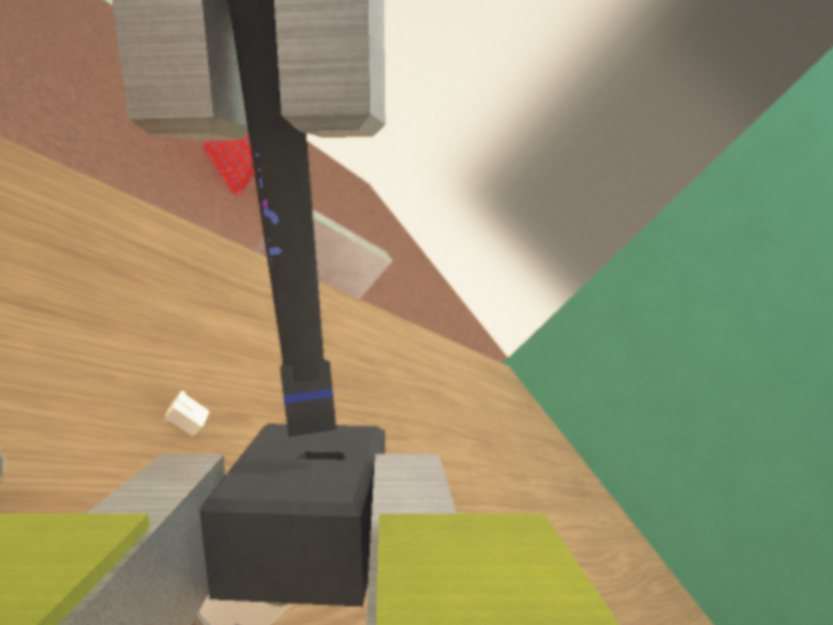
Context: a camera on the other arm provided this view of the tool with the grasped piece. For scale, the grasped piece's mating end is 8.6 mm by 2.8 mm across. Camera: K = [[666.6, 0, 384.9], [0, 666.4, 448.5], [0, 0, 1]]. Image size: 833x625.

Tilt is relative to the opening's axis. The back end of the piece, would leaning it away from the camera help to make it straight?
No
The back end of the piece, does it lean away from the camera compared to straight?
Yes
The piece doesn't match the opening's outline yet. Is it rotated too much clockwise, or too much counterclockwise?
It's rotated too much counterclockwise.
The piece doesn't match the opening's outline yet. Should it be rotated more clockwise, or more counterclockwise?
It should be rotated more clockwise.
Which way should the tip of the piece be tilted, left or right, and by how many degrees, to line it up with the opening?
Left, 2.9 degrees
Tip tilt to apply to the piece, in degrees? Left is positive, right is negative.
+2.9°
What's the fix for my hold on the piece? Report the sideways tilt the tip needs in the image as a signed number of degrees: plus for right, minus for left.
-2.9°
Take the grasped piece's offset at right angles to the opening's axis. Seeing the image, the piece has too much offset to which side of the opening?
The left
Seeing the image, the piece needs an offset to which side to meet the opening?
The right
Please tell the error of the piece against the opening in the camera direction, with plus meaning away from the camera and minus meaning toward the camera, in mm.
-5.5 mm
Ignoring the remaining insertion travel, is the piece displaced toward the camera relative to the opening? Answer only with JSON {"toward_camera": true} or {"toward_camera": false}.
{"toward_camera": true}
